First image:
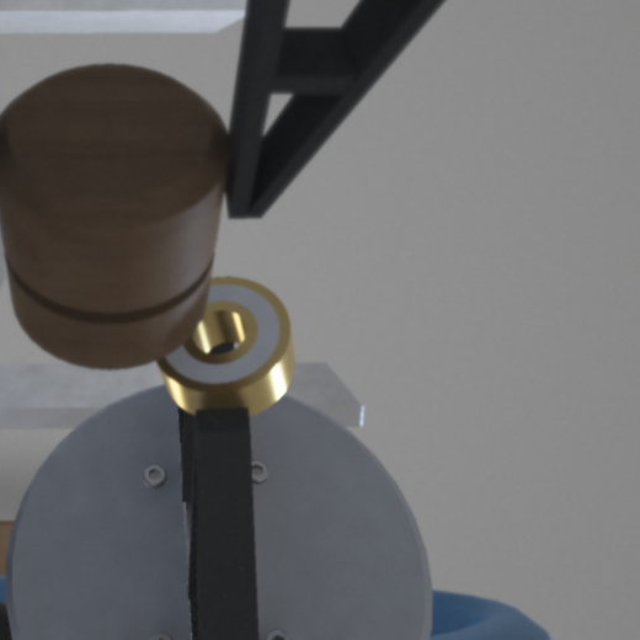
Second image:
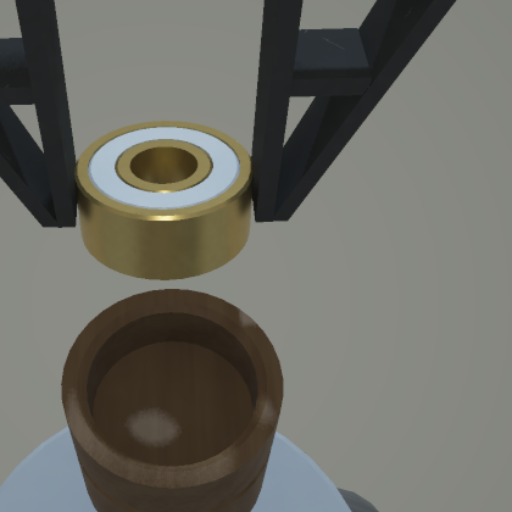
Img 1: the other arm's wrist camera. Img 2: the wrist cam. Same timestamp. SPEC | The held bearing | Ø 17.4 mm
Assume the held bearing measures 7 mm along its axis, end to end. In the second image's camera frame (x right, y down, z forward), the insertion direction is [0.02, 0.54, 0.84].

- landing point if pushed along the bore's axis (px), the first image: (227, 289)
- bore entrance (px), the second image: (172, 380)

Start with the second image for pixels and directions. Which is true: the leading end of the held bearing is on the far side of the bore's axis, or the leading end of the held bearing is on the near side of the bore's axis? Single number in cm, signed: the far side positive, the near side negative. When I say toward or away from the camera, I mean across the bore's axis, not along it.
1.4

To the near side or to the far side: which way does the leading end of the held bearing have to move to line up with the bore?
near side
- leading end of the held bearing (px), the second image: (165, 225)
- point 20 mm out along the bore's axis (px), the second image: (169, 268)
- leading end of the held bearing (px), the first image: (219, 331)
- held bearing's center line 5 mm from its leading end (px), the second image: (164, 184)

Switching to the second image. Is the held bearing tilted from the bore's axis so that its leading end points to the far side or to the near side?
near side

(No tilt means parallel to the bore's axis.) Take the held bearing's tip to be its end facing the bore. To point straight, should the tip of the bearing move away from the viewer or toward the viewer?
away
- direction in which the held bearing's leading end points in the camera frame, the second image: [0.02, 0.74, 0.67]
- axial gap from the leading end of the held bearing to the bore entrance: 0.9 cm
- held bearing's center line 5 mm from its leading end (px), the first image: (225, 353)
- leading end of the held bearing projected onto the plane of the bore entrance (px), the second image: (166, 272)
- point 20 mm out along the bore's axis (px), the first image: (109, 379)
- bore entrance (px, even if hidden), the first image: (109, 287)
